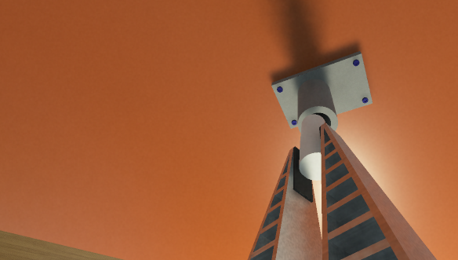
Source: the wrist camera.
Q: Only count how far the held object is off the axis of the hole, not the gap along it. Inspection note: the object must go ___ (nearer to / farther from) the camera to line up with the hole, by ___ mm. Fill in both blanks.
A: Farther from, 5.1 mm
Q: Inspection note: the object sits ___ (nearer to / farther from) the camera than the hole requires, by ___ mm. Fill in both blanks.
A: Nearer to, 5.1 mm
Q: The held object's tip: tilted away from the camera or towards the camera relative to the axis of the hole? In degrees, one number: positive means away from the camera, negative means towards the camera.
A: 0.3
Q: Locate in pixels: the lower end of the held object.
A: (313, 124)
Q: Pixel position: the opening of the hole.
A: (317, 124)
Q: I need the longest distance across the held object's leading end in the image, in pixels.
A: 24 px
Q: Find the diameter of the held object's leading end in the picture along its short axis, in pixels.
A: 20 px
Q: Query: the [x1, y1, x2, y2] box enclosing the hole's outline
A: [304, 112, 330, 134]
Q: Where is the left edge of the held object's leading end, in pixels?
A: (301, 126)
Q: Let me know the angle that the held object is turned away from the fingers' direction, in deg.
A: 0.6°
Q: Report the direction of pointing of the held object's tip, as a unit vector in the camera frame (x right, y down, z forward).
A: [0.03, -0.56, 0.83]
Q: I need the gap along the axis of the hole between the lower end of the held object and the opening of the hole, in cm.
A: 0.83 cm
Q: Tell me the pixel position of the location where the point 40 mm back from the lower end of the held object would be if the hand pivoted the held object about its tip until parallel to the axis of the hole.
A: (317, 165)
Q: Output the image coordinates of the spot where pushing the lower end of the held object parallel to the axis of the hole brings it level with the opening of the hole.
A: (312, 118)
